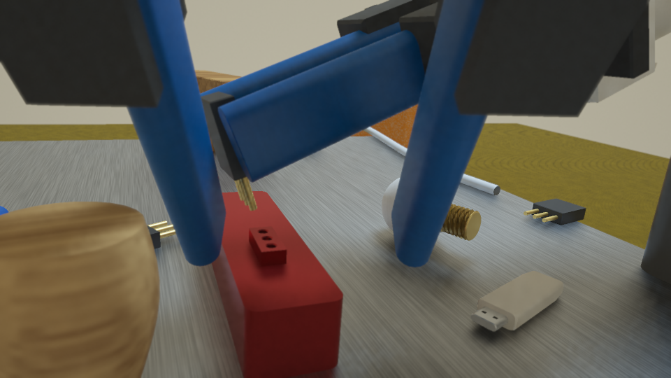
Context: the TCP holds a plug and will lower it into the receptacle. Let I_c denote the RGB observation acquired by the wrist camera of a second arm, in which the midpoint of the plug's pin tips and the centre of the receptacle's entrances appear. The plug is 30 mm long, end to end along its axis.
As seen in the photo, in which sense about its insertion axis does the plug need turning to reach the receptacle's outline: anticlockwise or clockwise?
clockwise
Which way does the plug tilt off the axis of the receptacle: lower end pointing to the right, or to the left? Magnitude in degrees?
right, 17 degrees
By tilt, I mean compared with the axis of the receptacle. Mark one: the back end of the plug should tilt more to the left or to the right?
right
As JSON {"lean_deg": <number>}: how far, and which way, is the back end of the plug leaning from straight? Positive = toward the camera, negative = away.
{"lean_deg": 2}
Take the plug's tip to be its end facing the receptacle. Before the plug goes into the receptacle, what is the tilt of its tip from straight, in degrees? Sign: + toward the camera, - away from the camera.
-2°
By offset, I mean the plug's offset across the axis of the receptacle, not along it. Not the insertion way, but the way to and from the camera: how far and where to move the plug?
2.0 mm closer to the camera
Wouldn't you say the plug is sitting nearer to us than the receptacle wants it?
No
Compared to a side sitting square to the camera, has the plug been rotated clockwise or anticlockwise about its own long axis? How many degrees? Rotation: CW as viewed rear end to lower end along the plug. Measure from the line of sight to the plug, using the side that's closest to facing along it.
anticlockwise, 10 degrees
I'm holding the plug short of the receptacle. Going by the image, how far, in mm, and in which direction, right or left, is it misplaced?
5.2 mm, left
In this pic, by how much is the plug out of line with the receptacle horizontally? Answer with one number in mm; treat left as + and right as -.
+5.2 mm
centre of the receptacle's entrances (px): (267, 238)
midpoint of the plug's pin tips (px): (248, 203)
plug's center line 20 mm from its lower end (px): (226, 134)
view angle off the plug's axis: 70 degrees
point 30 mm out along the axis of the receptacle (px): (269, 130)
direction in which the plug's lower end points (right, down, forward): [0.22, 0.91, 0.36]
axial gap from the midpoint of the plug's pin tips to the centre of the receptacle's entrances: 9.3 mm
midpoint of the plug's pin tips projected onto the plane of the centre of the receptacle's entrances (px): (248, 235)
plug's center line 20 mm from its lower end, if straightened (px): (249, 131)
